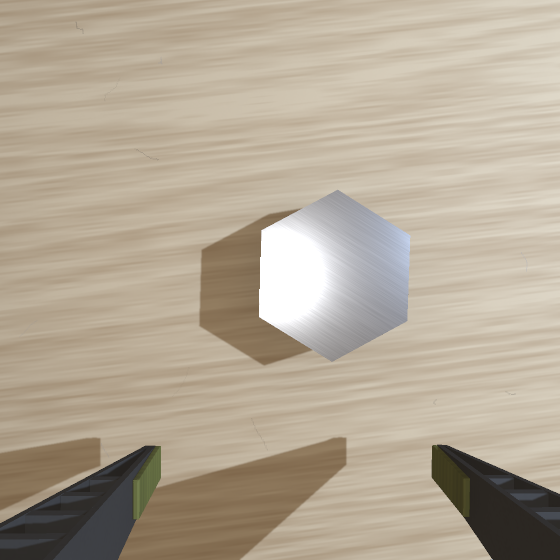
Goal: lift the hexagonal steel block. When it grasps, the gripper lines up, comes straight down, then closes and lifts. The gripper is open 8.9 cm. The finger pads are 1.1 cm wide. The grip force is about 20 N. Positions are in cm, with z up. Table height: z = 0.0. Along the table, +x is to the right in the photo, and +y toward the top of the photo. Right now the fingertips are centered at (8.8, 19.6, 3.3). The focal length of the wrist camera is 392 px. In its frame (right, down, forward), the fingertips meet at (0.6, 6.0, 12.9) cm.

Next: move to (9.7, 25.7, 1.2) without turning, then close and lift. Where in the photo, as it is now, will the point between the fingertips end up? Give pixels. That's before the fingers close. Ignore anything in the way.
(319, 275)

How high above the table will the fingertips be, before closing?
1.2 cm

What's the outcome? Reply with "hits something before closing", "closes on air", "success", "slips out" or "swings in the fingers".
success
